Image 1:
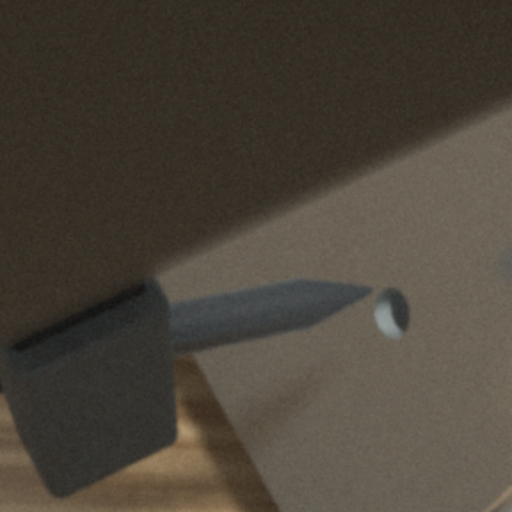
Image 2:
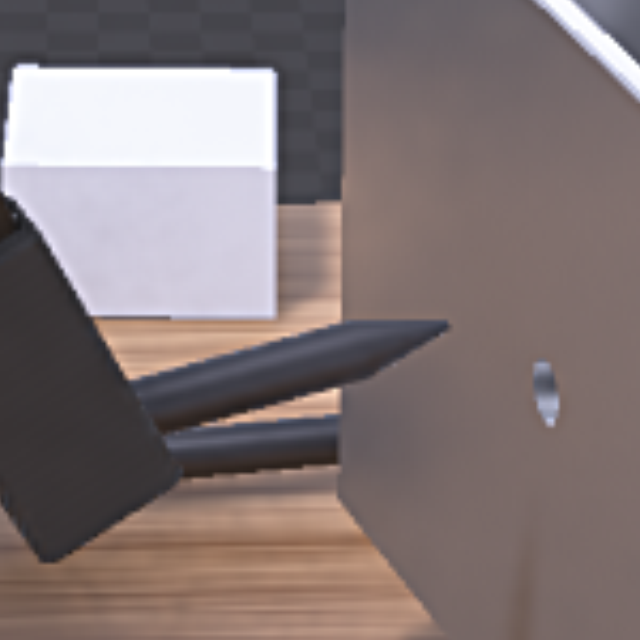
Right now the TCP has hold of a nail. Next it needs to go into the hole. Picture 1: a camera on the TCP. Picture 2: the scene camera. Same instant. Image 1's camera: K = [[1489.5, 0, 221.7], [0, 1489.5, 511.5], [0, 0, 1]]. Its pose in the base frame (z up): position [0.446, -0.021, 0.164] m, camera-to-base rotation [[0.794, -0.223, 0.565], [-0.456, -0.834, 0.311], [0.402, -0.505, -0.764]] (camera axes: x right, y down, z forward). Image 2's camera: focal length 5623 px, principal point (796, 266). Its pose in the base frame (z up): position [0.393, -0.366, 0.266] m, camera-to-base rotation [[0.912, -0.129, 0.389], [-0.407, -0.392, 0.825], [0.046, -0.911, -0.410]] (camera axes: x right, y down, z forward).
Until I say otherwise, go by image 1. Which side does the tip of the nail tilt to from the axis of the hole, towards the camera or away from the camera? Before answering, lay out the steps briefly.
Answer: Tip at (371, 289)
20 mm back along its center line: (198, 324)
If it were straight, that would be at (219, 318)
The difference has a component of 25.3 px away from the camera
At about 5.91 px/mm, that's 25.3 / 5.91 = 4.3 mm
Its rear end leans asin(4.3 / 20) = 12° that way, so its tip points towards the camera
Final answer: towards
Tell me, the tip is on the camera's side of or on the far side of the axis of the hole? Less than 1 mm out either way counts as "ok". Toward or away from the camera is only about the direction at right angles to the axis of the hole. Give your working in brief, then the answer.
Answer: Image 1: tip at (371, 289), hole at (392, 312)
Image 2: tip at (448, 325), hole at (545, 391)
Let g be the gap along the axis, d the offset away from image 1's camera, and s the offset downward in image 1
s ≈ -2.9 mm
In image 1 it looks 1.7 mm out along the axis: 0.74 g + 0.68 d + 0.01 s = 1.7
In image 2 it looks 7.4 mm out along the axis: 0.94 g + 0.29 d - 0.18 s = 7.4
Solving: g = 9.8 mm, d = -8.2 mm
Final answer: camera's side
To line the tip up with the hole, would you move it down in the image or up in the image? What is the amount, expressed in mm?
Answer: 2.9 mm down
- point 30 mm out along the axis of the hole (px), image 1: (177, 356)
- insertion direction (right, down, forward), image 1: [0.79, -0.22, 0.57]
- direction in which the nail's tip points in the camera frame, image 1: [0.90, -0.23, 0.38]
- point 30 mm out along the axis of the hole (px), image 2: (217, 439)
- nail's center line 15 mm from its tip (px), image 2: (279, 371)
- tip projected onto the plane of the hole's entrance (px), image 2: (555, 309)
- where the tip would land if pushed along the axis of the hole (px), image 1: (438, 277)
